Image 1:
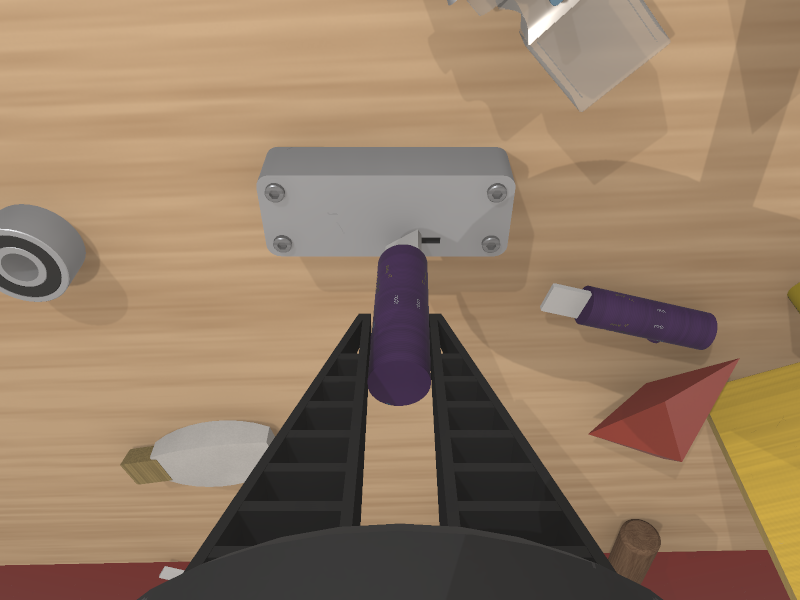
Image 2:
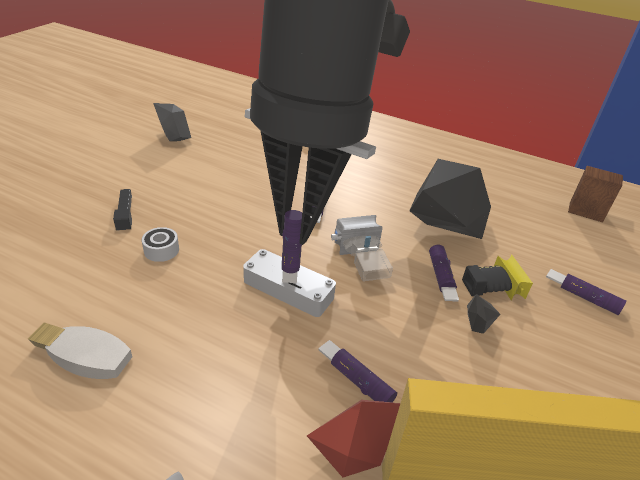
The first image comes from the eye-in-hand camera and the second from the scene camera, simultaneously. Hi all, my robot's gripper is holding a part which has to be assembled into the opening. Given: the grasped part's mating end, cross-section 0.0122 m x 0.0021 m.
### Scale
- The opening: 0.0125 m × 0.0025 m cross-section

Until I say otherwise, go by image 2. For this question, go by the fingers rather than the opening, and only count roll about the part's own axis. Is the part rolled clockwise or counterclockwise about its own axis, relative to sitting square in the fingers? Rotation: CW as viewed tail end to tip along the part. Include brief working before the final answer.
Across its tip, its midline runs from [282, 281] to [296, 282]
Square in the fingers, that would run from [283, 279] to [295, 284]
So it's rolled about 32° counterclockwise
So: Counterclockwise
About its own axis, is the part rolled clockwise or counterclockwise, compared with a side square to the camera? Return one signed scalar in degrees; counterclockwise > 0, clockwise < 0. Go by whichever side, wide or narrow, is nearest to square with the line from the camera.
2
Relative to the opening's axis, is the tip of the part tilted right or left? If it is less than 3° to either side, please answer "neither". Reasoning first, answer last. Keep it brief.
Tip at [289, 281]
50 mm back along its center line: [293, 232]
If it were straight, that would be at [291, 235]
The difference has a component of 1.8 px right
At about 1.29 px/mm, that's 1.8 / 1.29 = 1.4 mm
Its tail end leans asin(1.4 / 50) = 2° that way, so its tip points left
So: neither
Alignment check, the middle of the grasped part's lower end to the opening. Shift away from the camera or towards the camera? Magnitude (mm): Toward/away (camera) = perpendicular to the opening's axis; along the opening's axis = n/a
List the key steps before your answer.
Image 2: tip at [289, 281], opening at [294, 285]
Image 1: tip at [403, 239], opening at [420, 240]
Let g be the gap along the axis, d the offset away from image 2's camera, and s the offset to the right in image 2
s ≈ -4.6 mm
In image 2 it looks 2.5 mm out along the axis: 0.71 g + 0.7 d + 0.01 s = 2.5
In image 1 it looks -0.4 mm out along the axis: 0.58 g - 0.72 d - 0.37 s = -0.4
Solving: g = 0.4 mm, d = 3.2 mm
So: 3.2 mm towards
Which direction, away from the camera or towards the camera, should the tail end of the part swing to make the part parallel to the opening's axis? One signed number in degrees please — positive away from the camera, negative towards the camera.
-5
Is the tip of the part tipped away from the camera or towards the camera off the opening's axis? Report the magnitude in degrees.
5° towards
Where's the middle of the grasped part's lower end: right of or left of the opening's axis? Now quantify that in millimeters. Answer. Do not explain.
4.6 mm left
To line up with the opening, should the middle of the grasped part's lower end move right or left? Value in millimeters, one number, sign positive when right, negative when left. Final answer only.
4.6
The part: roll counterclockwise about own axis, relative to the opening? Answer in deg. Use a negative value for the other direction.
32
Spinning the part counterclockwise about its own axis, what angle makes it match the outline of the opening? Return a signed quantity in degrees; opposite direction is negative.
-32
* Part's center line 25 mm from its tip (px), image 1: [402, 284]
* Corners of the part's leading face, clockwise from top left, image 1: [386, 245], [417, 229], [420, 234], [389, 250]
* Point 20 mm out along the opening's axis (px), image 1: [422, 279]
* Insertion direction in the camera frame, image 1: [0.00, -0.66, 0.75]
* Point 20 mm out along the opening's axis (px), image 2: [295, 267]
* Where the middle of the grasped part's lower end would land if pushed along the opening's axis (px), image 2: [289, 282]
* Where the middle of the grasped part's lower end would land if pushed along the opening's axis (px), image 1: [403, 239]
